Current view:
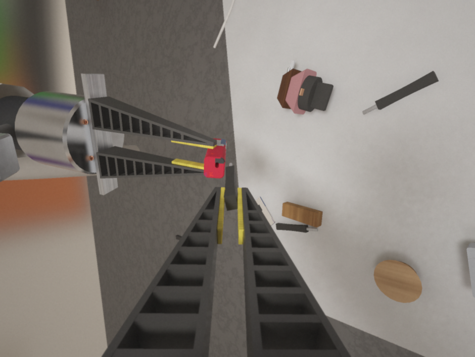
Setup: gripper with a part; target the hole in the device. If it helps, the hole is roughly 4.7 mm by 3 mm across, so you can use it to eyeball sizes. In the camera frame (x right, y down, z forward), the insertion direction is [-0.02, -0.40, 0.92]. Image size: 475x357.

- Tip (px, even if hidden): (231,165)
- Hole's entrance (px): (217,165)
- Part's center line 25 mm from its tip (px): (231,177)
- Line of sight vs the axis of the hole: 21°
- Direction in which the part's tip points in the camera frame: [-0.02, -0.37, 0.93]
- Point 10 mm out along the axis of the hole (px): (216,170)
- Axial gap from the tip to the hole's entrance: 0.9 mm
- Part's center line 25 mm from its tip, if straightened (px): (230,178)
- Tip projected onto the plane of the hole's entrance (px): (231,164)
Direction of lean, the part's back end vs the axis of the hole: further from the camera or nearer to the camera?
Nearer
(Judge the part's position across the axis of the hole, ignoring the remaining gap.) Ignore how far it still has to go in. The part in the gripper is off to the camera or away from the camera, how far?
To the camera, 1.4 mm.
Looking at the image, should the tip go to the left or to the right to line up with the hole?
Left
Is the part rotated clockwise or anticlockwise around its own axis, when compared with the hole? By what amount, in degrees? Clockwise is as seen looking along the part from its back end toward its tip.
Can't tell exactly from this view: somewhere between 18° clockwise and 28° anticlockwise. I'd look again from closer, or from another side.
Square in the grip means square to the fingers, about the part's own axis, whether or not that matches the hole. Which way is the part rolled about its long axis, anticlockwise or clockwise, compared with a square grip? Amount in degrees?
Can't tell exactly from this view: probably between 5° clockwise and 42° anticlockwise. A closer look or another angle would help.
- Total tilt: 2°
